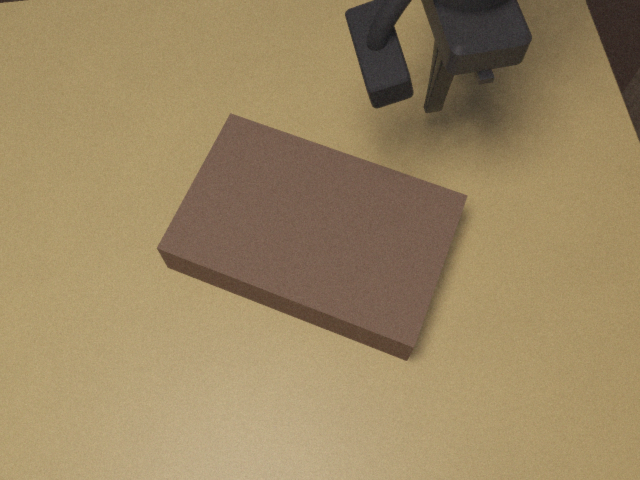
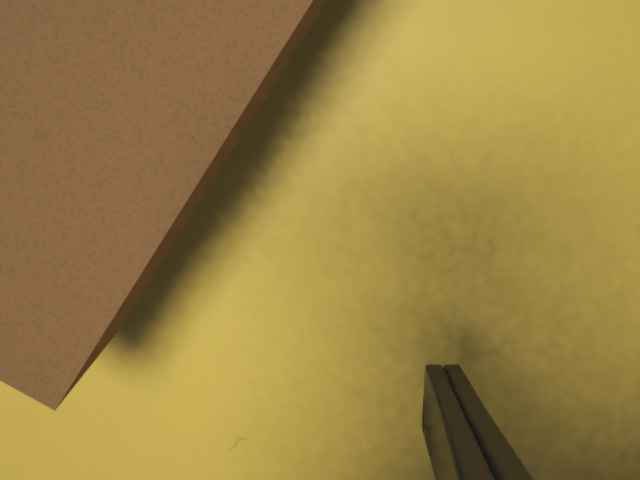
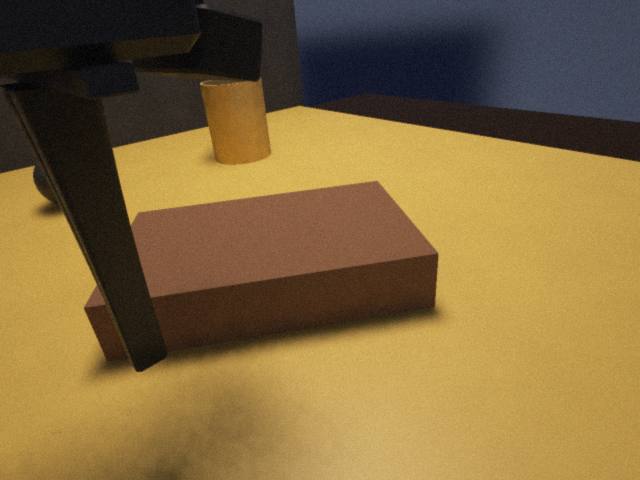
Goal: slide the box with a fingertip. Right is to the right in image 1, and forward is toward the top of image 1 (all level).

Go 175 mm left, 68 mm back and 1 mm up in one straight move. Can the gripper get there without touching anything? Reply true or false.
true
